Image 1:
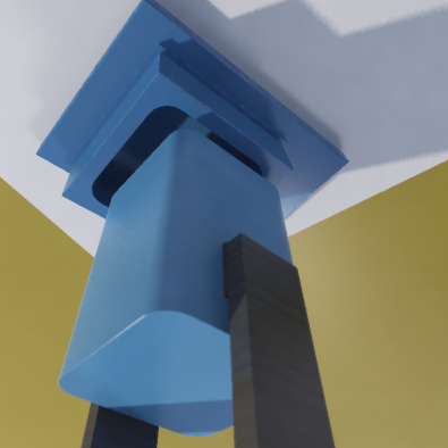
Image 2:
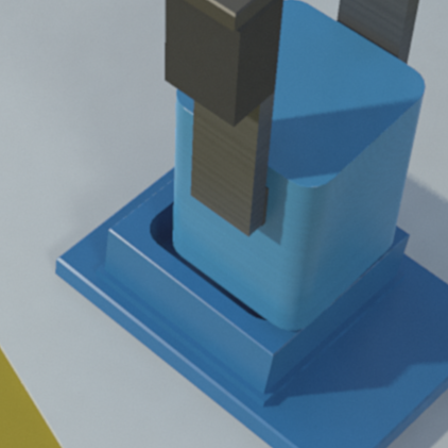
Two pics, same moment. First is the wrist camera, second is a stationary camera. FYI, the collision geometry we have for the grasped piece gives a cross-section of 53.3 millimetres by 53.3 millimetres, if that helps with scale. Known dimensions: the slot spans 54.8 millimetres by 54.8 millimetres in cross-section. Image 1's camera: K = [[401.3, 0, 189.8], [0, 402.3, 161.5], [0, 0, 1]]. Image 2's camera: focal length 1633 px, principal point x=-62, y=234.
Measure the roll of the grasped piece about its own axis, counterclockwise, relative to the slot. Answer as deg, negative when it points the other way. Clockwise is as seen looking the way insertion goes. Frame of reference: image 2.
0

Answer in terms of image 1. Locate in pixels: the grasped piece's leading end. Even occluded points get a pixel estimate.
x=193, y=199

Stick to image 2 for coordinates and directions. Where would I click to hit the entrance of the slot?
x=259, y=231

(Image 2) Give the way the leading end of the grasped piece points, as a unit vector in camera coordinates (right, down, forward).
[0.10, 0.58, 0.81]

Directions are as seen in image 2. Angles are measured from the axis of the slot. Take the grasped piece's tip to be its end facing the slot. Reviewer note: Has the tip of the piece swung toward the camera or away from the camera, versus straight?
The tip has swung 5° away from the camera.

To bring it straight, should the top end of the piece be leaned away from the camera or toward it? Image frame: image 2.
Lean it 5 degrees away from the camera.

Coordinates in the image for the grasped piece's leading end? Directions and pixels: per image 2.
x=282, y=238

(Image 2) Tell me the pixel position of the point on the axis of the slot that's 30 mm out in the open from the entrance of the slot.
x=272, y=170

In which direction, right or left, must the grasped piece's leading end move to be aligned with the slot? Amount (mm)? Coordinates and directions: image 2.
Left, 7.6 mm

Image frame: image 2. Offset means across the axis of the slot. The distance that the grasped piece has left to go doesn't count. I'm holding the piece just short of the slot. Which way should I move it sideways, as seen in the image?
Left.

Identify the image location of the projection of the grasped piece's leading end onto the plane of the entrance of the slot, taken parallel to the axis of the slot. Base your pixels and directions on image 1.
x=193, y=193

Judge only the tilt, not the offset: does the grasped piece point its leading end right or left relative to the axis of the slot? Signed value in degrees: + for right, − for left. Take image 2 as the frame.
+4

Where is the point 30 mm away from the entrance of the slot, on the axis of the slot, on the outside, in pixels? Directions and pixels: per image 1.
x=177, y=234

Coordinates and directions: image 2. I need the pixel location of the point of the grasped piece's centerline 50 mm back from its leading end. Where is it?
x=293, y=139

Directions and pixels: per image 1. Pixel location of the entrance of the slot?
x=176, y=183

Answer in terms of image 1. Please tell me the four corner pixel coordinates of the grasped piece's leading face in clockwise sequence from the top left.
x=182, y=120, x=287, y=194, x=202, y=259, x=104, y=204

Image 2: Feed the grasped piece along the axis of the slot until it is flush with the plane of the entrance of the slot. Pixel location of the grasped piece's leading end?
x=280, y=246

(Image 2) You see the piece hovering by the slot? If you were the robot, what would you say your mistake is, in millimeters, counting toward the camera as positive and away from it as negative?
+4.1 mm

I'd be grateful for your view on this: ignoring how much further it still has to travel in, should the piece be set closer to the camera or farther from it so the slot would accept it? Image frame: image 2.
farther
